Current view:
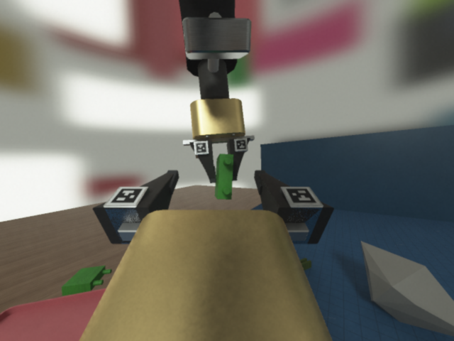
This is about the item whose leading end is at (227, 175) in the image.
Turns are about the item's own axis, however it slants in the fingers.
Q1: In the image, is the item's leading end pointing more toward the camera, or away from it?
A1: Toward

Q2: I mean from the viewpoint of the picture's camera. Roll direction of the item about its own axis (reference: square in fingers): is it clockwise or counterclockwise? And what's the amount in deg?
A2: Clockwise, 9°

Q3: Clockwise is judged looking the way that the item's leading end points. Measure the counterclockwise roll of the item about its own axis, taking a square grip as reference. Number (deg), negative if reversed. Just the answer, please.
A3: 9

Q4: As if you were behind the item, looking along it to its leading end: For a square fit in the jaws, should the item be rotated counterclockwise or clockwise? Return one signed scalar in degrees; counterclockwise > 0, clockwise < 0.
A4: -9
